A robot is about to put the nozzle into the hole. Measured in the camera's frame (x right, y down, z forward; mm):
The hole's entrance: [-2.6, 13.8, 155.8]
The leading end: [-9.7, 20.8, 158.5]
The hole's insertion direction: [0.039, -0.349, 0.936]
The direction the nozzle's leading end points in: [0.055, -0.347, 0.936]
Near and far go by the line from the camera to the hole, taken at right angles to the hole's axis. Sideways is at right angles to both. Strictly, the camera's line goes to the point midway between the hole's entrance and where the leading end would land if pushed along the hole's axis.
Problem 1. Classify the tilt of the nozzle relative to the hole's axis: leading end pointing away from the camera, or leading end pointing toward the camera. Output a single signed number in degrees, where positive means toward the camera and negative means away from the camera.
0
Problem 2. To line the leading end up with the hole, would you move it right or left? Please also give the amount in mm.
right, 6 mm
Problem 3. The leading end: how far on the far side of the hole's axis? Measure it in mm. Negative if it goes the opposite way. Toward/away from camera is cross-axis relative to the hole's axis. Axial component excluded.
+9
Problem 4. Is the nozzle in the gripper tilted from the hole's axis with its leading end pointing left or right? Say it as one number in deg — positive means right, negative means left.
+1
